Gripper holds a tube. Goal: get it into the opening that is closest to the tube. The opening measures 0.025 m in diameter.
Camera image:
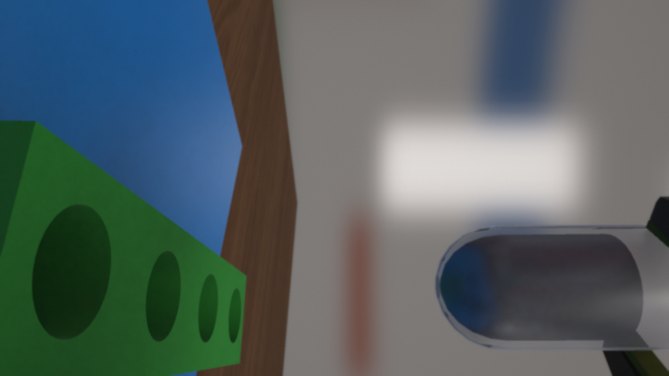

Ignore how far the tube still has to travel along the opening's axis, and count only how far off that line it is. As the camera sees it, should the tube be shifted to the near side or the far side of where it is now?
the far side

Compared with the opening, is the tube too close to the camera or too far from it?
Too close

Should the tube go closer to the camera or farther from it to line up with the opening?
Farther

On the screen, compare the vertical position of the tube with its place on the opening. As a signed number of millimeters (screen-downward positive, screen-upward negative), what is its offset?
+2 mm

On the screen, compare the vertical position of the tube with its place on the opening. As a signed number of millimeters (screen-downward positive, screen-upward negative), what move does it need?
-2 mm

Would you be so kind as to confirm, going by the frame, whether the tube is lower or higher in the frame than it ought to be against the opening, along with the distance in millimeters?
Lower, 2 mm
